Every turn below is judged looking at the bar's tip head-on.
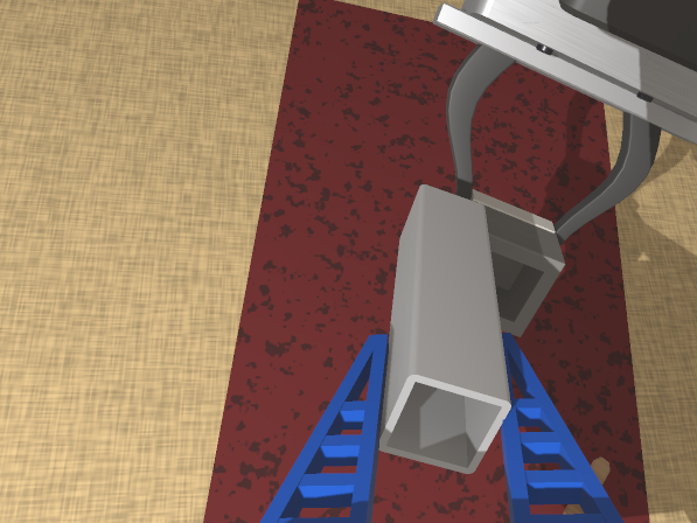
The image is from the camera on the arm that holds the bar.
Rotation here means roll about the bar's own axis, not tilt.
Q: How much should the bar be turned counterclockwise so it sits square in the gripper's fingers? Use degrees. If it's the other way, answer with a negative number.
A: -22
